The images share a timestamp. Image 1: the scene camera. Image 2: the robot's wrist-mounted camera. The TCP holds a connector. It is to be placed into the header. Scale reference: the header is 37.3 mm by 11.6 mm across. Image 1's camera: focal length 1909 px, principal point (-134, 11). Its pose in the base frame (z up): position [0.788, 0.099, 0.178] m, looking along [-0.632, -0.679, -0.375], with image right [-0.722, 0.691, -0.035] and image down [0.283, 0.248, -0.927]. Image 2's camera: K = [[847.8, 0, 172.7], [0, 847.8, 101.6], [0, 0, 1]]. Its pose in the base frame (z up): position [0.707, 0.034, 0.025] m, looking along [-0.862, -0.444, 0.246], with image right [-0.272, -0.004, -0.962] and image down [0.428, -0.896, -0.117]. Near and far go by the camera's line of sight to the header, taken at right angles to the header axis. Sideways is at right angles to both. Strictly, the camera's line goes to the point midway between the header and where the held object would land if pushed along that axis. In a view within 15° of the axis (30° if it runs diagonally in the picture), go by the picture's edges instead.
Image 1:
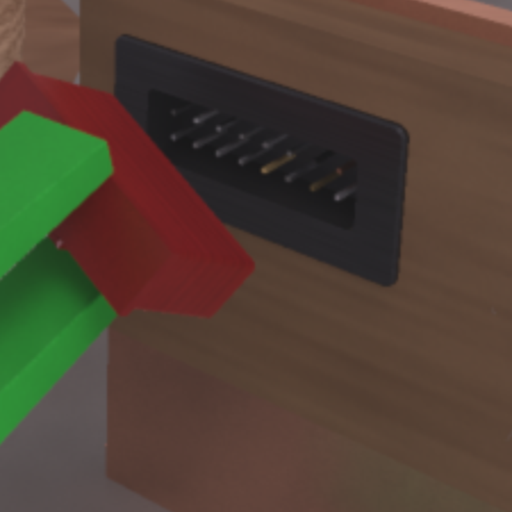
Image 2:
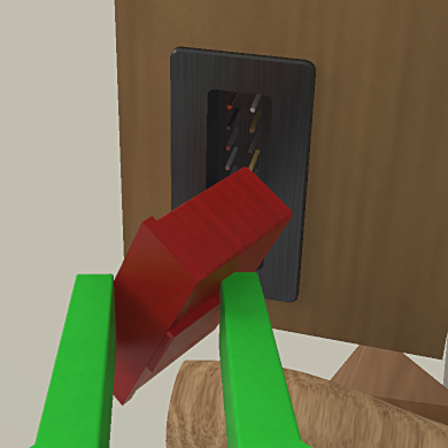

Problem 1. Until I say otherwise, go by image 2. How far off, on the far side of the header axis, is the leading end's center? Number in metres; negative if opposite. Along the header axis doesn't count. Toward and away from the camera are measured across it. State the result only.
0.0027

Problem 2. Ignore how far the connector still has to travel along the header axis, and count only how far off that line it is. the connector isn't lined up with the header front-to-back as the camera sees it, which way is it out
back, away from the camera

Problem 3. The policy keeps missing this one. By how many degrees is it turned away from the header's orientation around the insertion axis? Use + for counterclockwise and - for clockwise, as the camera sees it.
-26°

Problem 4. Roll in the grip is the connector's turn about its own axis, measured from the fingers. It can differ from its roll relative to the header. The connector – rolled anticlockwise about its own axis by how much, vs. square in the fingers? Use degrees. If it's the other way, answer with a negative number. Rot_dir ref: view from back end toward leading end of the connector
-25

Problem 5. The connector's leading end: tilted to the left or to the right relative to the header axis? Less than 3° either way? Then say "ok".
Right

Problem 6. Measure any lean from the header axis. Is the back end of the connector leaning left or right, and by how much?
Left, 26°

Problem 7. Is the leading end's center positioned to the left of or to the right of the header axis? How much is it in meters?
Right, 0.0031 m

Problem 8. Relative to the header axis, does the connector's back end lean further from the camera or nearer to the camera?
Further

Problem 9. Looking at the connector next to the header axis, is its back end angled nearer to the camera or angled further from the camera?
Further
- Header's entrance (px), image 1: (246, 157)
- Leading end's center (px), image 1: (157, 202)
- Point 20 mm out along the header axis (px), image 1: (162, 203)
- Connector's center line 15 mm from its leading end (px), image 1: (97, 189)
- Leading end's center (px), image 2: (228, 253)
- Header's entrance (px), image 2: (236, 183)
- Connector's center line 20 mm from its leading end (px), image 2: (144, 312)
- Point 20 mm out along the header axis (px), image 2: (211, 246)
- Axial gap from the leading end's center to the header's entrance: 0.0165 m
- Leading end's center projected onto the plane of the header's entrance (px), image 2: (248, 201)
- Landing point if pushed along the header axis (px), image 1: (227, 163)
